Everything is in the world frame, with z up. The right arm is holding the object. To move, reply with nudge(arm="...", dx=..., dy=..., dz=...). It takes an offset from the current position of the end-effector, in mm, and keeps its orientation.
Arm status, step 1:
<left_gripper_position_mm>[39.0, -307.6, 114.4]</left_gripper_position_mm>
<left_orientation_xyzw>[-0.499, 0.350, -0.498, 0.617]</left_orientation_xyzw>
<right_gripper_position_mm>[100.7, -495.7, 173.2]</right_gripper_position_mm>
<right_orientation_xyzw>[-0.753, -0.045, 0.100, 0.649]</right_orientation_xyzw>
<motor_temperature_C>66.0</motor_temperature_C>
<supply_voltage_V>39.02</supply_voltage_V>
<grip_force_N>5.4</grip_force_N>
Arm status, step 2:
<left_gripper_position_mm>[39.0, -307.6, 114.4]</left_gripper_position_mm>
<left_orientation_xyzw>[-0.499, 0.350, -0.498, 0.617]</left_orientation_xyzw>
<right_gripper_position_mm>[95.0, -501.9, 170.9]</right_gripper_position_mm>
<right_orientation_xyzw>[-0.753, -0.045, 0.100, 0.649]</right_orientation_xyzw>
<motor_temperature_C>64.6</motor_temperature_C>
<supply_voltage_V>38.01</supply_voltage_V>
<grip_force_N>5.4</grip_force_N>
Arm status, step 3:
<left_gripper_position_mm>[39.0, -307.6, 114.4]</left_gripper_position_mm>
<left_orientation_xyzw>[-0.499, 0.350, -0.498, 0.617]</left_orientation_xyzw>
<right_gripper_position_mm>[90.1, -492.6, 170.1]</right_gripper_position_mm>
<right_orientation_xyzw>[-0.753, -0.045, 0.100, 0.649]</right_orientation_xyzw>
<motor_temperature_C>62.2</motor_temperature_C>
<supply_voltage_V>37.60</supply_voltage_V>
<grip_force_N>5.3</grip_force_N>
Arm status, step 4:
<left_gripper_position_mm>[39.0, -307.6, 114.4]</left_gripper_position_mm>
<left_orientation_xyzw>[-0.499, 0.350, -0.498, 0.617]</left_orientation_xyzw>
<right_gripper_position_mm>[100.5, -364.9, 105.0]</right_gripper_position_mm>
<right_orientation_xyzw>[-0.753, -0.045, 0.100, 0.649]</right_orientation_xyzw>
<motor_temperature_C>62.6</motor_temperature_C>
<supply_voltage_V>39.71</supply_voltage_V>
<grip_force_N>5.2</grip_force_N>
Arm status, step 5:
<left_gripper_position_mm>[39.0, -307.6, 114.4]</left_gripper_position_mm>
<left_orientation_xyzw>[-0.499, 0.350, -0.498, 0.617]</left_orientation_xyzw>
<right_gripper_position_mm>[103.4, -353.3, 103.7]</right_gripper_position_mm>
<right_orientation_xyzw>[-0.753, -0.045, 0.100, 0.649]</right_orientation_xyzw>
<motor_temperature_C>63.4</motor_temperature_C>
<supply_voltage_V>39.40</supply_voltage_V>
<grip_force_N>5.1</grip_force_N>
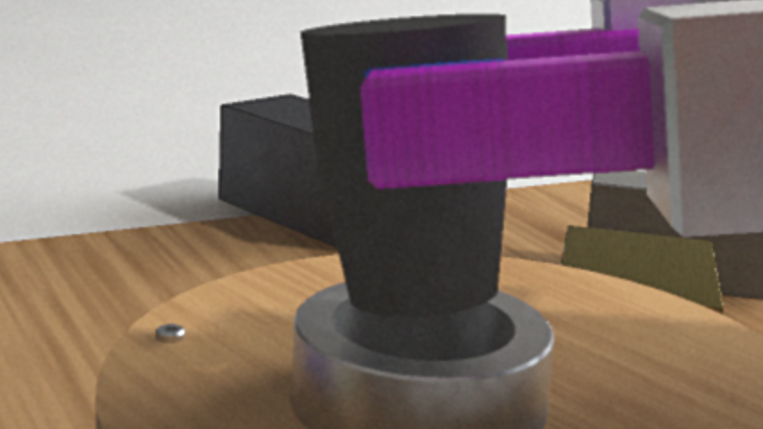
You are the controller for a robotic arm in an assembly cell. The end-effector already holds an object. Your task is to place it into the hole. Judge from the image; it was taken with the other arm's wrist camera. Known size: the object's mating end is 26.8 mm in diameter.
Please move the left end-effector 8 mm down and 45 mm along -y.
nudge(arm="left", dx=0.0, dy=-45.0, dz=-8.0)

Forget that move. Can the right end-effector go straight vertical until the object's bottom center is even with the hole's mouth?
nudge(arm="right", dx=0.0, dy=0.0, dz=-6.5)

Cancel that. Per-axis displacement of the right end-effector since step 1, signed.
[2.7, 142.4, -69.5]
